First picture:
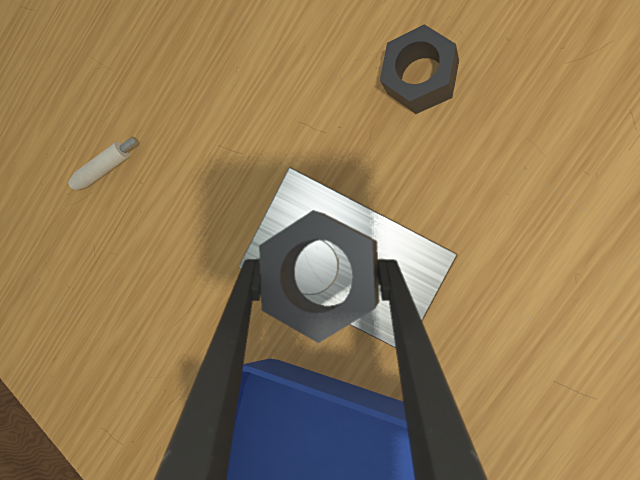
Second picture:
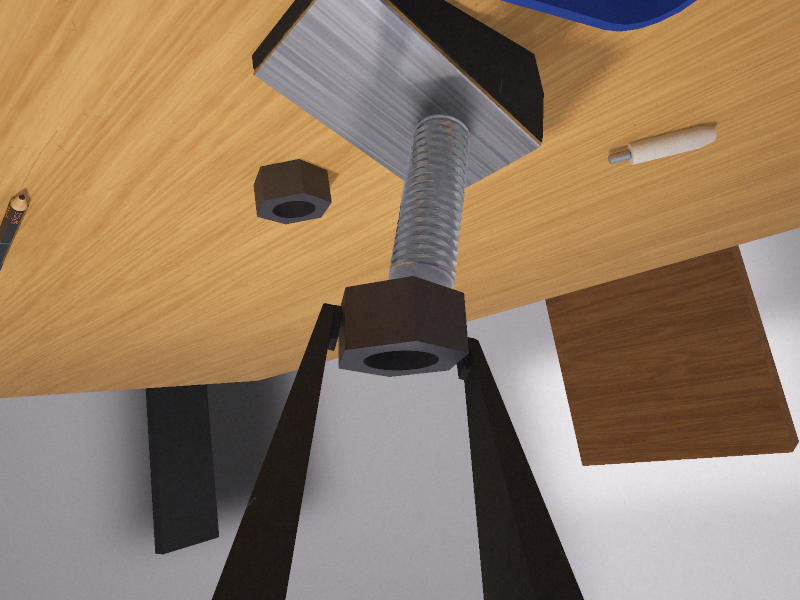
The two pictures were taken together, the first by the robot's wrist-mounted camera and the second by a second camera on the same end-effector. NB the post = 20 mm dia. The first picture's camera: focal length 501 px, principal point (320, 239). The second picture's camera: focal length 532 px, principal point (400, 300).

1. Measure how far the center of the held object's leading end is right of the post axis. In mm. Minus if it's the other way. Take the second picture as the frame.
-5.2

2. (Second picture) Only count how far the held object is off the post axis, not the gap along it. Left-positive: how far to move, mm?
-5.2 mm

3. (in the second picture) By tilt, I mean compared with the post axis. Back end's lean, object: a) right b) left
a

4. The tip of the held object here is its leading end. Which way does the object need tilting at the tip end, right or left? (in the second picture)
Right

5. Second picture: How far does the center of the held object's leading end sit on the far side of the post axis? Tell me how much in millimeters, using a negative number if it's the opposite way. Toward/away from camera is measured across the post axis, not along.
-2.0

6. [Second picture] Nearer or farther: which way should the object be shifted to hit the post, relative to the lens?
Farther

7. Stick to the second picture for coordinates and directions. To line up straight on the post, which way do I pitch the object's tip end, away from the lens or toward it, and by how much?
Away from the lens, 6°
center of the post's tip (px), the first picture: (309, 266)
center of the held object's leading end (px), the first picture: (326, 272)
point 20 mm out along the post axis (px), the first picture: (307, 274)
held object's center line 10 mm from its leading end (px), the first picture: (320, 274)
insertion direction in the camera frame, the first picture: [0.00, -0.06, 1.00]
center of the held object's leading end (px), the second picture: (399, 302)
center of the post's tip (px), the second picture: (420, 282)
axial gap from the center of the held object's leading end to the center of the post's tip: 8.4 mm
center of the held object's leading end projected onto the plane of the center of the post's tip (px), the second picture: (403, 276)
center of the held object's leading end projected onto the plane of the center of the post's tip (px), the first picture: (326, 269)

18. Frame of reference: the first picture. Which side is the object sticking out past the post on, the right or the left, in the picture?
right
